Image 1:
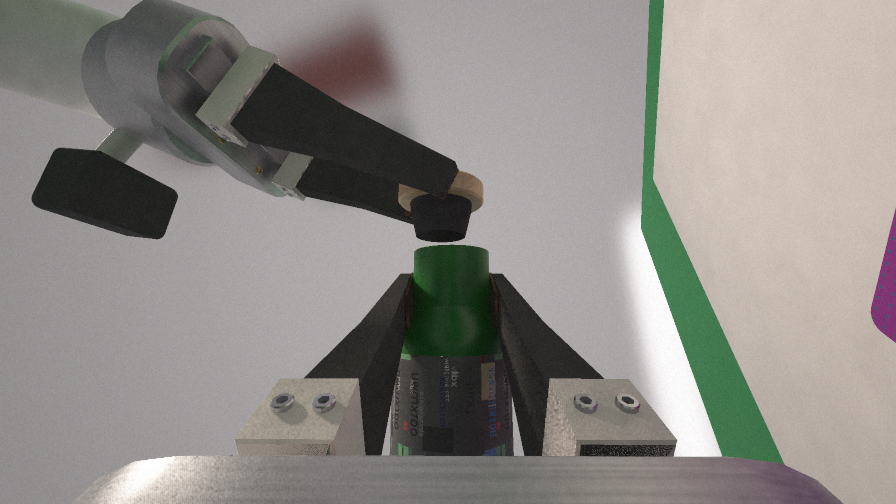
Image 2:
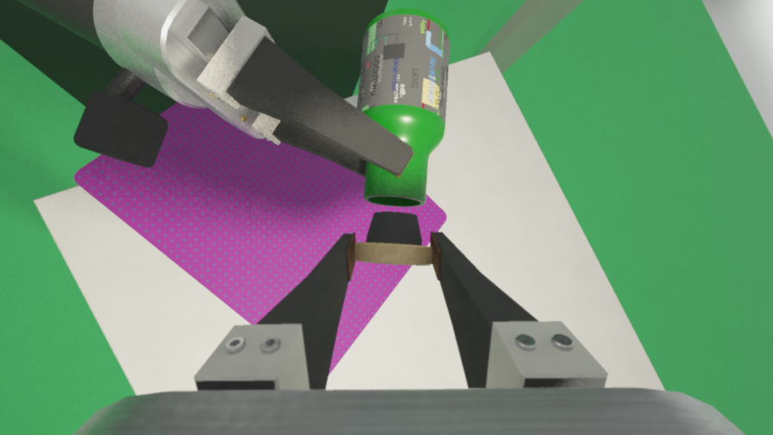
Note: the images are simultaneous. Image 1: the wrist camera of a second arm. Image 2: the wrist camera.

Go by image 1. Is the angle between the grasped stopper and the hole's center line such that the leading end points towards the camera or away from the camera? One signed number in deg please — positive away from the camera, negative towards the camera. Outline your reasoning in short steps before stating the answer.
Leading end at [440, 236]
20 mm back along its center line: [441, 201]
If it were straight, that would be at [440, 201]
The difference has a component of 0.2 px away from the camera
At about 0.61 px/mm, that's 0.2 / 0.61 = 0.3 mm
Its tail end leans asin(0.3 / 20) = 1° that way, so its leading end points towards the camera
Answer: -1

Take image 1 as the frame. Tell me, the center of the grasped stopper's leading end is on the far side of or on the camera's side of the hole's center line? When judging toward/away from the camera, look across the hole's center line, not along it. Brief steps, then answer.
Image 1: leading end at [440, 236], hole at [451, 252]
Image 2: leading end at [395, 214], hole at [394, 201]
Let g be the gap along the axis, d the offset away from image 1's camera, and s the offset to the right in image 1
s ≈ -5.7 mm
In image 1 it looks 8.5 mm out along the axis: 0.98 g - 0.19 d = 8.5
In image 2 it looks 1.3 mm across the axis (right is positive): 1.0 d + 0.05 s = 1.3
Solving: g = 9.0 mm, d = 1.6 mm
Answer: far side

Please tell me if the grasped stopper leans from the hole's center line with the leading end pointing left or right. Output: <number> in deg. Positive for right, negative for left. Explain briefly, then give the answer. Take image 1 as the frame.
Leading end at [440, 236]
20 mm back along its center line: [441, 201]
If it were straight, that would be at [440, 201]
The difference has a component of 0.3 px right
At about 1.81 px/mm, that's 0.3 / 1.81 = 0.2 mm
Its tail end leans asin(0.2 / 20) = 1° that way, so its leading end points left
Answer: -1

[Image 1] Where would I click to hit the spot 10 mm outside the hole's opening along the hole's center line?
[451, 234]

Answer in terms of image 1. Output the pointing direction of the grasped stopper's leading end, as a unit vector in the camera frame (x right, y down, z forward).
[-0.01, 0.98, -0.21]

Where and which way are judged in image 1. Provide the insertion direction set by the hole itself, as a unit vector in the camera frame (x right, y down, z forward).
[0.00, 0.98, -0.19]

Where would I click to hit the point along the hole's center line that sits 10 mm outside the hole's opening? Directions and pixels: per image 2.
[393, 217]

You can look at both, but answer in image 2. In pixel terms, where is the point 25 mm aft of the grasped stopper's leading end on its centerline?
[393, 256]

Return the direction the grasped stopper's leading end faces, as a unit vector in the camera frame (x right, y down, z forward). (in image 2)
[0.06, -0.99, 0.11]

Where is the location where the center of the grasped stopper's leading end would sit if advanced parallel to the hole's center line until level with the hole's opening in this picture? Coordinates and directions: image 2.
[396, 200]

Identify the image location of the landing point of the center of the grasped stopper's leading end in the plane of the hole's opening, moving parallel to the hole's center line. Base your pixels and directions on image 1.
[440, 252]

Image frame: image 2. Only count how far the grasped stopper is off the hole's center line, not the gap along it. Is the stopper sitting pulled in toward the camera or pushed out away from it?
Pulled in toward the camera, 5.8 mm.

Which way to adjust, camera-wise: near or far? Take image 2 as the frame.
Far.
